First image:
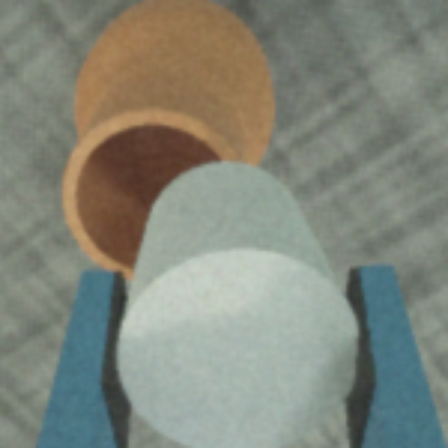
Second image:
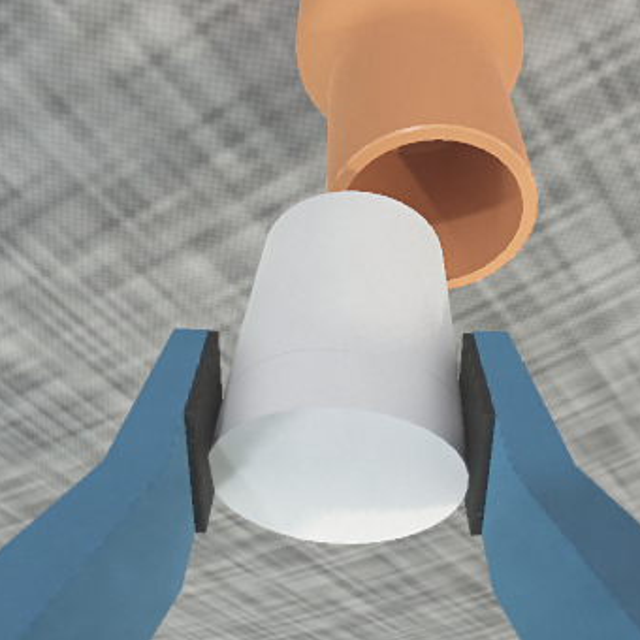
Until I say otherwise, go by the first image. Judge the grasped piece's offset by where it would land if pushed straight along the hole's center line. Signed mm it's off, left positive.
-12.9 mm
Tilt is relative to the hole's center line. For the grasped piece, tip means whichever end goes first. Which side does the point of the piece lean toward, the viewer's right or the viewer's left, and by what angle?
The viewer's left, 3°
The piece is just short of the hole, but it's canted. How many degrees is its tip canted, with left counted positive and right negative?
+3°
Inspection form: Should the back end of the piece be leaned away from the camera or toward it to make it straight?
The back end should be leaned 2° away from the camera.
